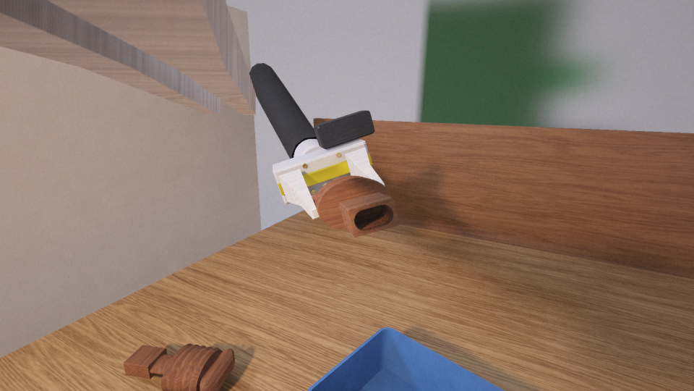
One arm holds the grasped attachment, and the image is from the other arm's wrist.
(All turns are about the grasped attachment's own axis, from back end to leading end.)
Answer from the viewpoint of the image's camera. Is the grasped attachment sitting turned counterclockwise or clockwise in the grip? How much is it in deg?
5° clockwise

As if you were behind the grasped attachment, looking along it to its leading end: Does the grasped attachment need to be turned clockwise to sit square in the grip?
yes
